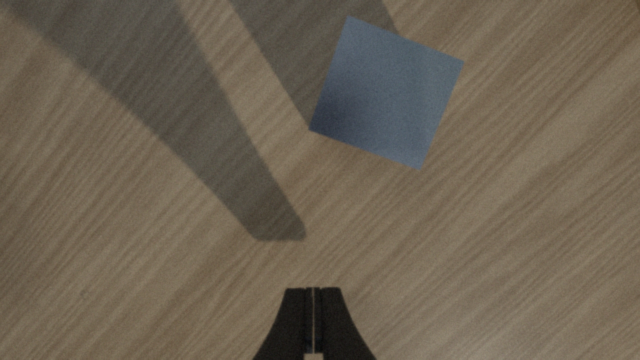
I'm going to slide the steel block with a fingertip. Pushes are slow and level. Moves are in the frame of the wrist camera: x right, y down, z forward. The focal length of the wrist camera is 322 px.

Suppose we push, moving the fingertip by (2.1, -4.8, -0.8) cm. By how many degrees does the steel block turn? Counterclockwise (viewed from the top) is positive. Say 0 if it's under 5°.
21
